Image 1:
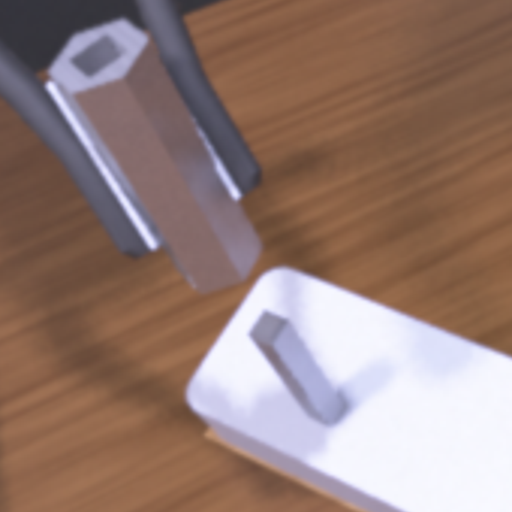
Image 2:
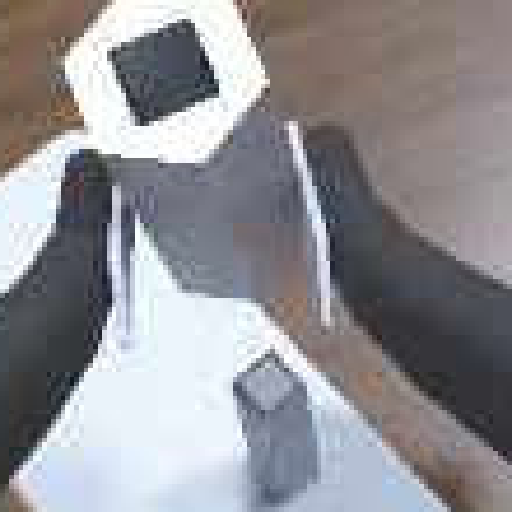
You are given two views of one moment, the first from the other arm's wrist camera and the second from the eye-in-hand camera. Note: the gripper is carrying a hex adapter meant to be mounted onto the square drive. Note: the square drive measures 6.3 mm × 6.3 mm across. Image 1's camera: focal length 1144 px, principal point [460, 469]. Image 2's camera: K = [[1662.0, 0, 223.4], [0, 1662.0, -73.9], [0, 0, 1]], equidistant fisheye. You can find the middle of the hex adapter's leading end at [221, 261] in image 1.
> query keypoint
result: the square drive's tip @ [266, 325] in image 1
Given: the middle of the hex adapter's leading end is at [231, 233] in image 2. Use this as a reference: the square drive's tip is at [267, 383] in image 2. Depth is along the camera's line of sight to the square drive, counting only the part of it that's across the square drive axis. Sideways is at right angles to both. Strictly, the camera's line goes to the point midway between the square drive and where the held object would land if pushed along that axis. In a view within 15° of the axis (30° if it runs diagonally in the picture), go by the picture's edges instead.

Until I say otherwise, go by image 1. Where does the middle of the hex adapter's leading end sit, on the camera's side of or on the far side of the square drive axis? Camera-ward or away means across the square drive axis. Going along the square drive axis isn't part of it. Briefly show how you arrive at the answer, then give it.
Image 1: leading end at [221, 261], square drive at [266, 325]
Image 2: leading end at [231, 233], square drive at [267, 383]
Let g be the gap along the axis, d the offset away from image 1's camera, and s the offset to the right in image 1
s ≈ 0.1 mm
In image 1 it looks 12.7 mm out along the axis: 0.62 g + 0.78 d = 12.7
In image 2 it looks 14.7 mm out along the axis: 0.33 g - 0.94 d - 0.04 s = 14.7
Solving: g = 27.9 mm, d = -5.9 mm
So: Camera's side

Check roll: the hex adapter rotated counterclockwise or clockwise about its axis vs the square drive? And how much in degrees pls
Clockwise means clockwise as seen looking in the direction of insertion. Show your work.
Across its leading end, its midline runs from [190, 284] to [252, 237]
Matched to the square drive, that would run from [198, 289] to [244, 233]
So it's rolled about 18° clockwise
So: 18 deg clockwise

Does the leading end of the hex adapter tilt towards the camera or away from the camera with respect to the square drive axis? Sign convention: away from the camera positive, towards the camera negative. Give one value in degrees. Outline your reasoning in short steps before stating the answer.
Leading end at [221, 261]
30 mm back along its center line: [138, 122]
If it were straight, that would be at [138, 142]
The difference has a component of 18.6 px away from the camera
At about 4.89 px/mm, that's 18.6 / 4.89 = 3.8 mm
Its rear end leans asin(3.8 / 30) = 7° that way, so its leading end points towards the camera
So: -7

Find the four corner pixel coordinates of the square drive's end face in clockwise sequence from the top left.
[262, 309], [284, 318], [269, 340], [248, 331]

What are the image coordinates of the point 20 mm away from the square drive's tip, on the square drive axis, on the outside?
[224, 265]

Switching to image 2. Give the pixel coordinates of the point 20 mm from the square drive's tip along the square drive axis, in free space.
[253, 318]

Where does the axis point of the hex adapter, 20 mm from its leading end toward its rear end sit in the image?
[203, 167]

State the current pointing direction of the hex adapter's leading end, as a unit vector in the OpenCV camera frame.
[0.12, 0.45, 0.89]

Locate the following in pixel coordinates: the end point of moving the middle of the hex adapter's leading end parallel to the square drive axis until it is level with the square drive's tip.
[253, 335]

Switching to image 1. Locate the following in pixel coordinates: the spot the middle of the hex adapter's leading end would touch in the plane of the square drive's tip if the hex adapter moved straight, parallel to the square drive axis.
[281, 345]

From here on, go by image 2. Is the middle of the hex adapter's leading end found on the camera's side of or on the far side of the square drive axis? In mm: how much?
5.9 mm to the far side

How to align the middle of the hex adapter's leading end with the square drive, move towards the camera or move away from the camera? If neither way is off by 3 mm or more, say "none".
Towards
